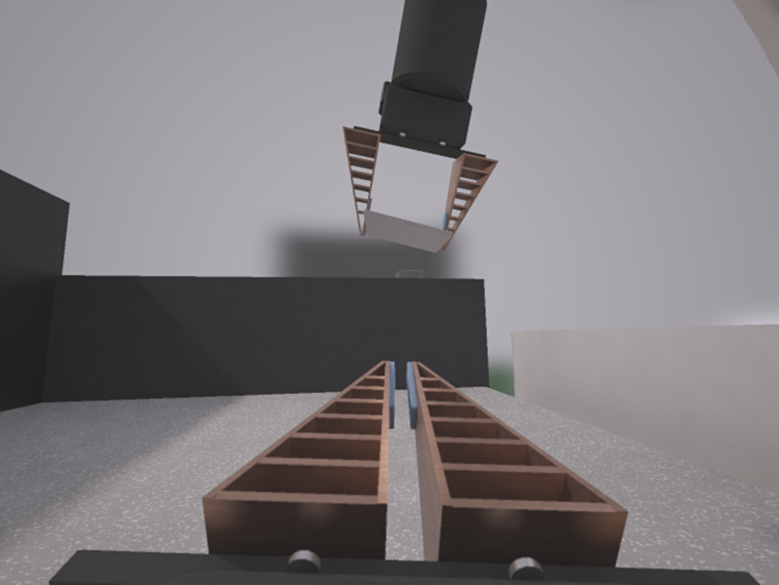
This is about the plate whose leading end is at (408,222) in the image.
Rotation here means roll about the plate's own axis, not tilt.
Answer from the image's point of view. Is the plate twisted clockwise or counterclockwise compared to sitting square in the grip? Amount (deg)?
clockwise, 5°
